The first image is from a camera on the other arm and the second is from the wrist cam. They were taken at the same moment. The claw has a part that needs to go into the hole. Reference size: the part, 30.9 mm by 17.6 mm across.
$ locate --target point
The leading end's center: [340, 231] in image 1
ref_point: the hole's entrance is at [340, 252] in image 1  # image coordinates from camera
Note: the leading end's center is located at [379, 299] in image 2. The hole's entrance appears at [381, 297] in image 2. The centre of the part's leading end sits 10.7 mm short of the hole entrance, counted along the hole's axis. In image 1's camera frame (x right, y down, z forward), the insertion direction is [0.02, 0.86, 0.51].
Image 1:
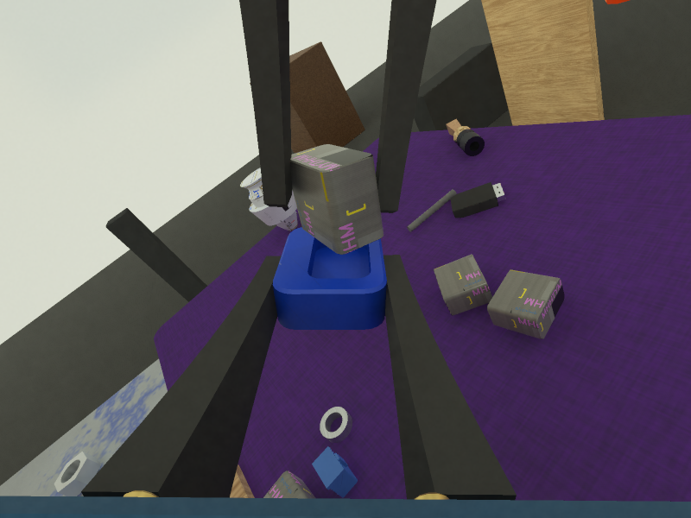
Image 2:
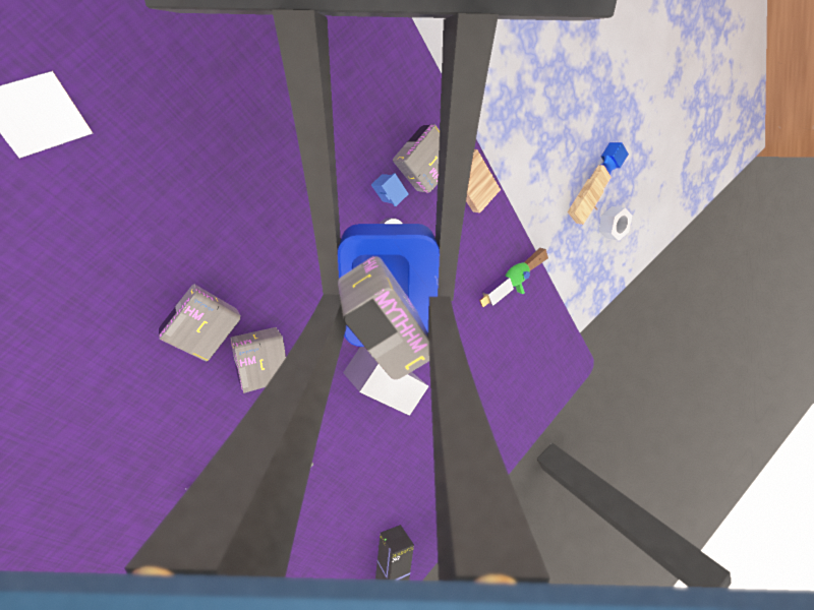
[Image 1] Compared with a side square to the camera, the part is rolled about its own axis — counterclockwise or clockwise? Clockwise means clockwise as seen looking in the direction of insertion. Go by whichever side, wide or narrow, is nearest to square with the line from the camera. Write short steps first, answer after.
Across its leading end, its midline runs from [318, 241] to [361, 222]
Square to the camera, that would run from [315, 236] to [365, 226]
So it's rolled about 25° counterclockwise
=> counterclockwise
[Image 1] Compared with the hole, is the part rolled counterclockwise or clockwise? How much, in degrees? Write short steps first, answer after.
Across its leading end, its midline runs from [318, 241] to [361, 222]
Matched to the hole, that would run from [315, 235] to [365, 227]
So it's rolled about 31° counterclockwise
=> counterclockwise, 31°
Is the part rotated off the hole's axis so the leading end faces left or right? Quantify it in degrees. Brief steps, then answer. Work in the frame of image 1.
Leading end at [340, 231]
20 mm back along its center line: [329, 176]
If it were straight, that would be at [338, 175]
The difference has a component of 9.6 px left
At about 3.14 px/mm, that's 9.6 / 3.14 = 3.1 mm
Its back end leans asin(3.1 / 20) = 9° that way, so its leading end points right
=> right, 9°
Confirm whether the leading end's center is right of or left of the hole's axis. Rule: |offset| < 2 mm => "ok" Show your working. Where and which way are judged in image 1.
Leading end at [340, 231], hole at [340, 252]
Gap along the axis ≈ 10.7 mm
Pushed straight in, it lands at [341, 258]
Its miss has a component of 0.9 px right
Scale that way ≈ 2.72 px/mm
Offset = 0.9 / 2.72 = 0.3 mm
=> ok
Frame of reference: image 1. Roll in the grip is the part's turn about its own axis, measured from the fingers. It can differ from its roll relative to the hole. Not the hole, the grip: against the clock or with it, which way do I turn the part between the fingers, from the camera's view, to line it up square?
with
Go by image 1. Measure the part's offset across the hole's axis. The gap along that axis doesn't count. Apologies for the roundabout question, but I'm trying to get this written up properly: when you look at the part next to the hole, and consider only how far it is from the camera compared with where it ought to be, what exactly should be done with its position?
Move it farther from the camera
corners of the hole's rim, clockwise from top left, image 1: [315, 231], [367, 230], [371, 278], [306, 278]
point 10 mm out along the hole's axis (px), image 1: [339, 228]
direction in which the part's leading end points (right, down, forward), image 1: [0.17, 0.85, 0.49]
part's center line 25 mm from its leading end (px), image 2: [391, 334]
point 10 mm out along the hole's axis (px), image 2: [381, 308]
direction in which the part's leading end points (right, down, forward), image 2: [-0.21, -0.46, 0.87]
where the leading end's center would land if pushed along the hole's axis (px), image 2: [379, 286]
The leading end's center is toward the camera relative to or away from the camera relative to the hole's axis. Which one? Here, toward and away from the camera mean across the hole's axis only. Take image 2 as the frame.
toward
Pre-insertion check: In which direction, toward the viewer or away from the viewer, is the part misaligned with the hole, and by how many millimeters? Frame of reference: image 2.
Toward the viewer, 4.4 mm
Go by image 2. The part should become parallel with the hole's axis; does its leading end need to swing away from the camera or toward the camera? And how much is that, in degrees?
0°
